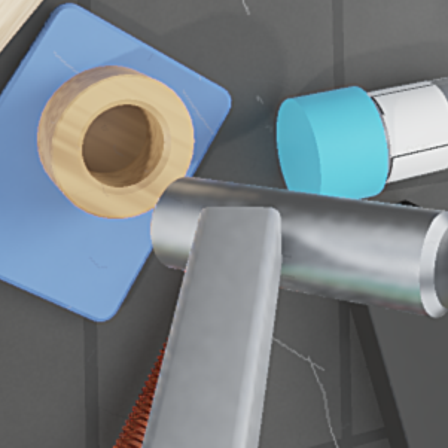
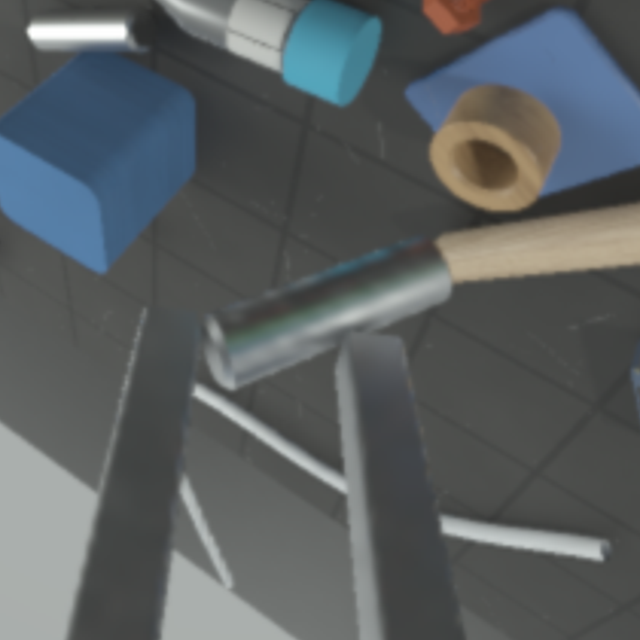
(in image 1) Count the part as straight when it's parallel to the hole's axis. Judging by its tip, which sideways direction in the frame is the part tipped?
Left

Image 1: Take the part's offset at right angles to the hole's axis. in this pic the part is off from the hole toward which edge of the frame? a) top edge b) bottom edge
b

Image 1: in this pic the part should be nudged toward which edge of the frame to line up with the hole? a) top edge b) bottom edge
a

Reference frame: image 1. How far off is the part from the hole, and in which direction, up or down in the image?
5 mm down

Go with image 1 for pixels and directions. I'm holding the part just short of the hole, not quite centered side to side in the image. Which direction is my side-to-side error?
Leftward.

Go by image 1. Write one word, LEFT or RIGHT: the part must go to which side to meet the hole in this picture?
RIGHT

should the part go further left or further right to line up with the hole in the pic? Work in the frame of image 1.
further right
